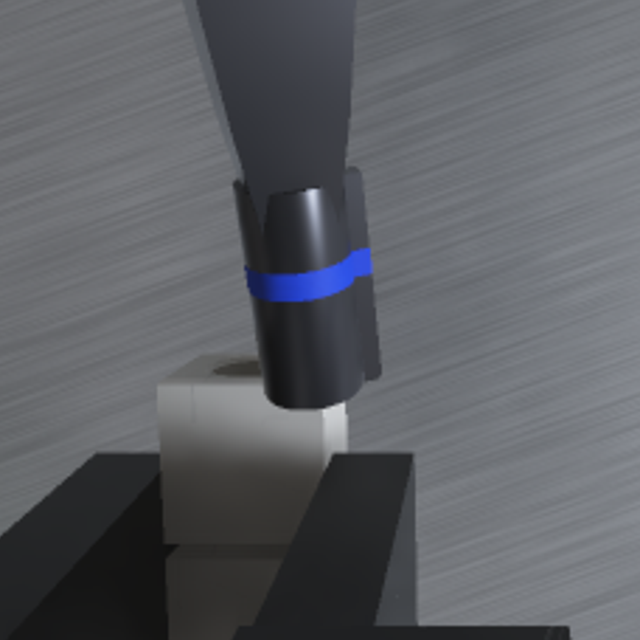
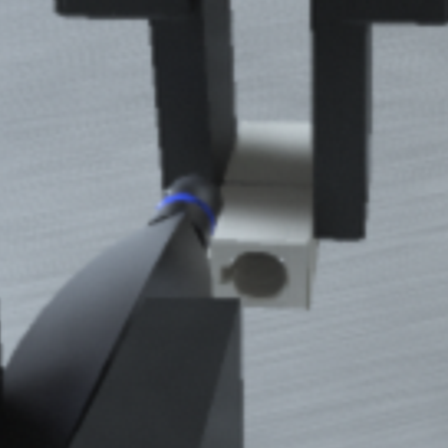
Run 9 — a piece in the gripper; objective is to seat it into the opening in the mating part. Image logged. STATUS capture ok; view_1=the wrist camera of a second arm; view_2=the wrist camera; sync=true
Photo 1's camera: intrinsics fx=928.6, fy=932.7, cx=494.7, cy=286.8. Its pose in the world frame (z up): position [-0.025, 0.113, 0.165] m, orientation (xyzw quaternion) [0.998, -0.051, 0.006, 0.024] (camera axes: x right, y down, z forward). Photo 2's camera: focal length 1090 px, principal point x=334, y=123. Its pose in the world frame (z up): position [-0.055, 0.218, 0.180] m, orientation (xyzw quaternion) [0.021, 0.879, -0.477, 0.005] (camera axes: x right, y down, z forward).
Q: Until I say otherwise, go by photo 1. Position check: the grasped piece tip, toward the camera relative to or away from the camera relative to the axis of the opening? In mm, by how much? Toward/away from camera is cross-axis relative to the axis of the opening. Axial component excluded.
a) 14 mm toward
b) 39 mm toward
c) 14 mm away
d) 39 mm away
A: a
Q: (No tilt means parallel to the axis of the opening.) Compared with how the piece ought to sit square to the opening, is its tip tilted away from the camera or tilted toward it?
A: Away from the camera
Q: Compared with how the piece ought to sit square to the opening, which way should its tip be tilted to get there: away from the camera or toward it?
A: Toward it
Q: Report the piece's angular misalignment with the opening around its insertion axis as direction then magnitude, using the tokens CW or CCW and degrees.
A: CCW 22
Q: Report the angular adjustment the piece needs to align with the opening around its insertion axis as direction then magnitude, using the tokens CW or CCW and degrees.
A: CW 22
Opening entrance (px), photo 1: x=256, y=365
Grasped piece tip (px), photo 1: x=315, y=387
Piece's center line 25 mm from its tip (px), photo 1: x=271, y=49
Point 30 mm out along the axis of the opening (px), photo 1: x=244, y=18
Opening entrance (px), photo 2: x=257, y=276
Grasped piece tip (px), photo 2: x=194, y=202
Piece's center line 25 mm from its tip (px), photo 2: x=159, y=274
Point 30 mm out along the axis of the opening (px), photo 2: x=222, y=435
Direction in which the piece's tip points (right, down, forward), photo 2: [0.03, -0.24, 0.97]
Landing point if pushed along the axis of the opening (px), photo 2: x=196, y=198
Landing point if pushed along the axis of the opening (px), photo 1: x=315, y=400
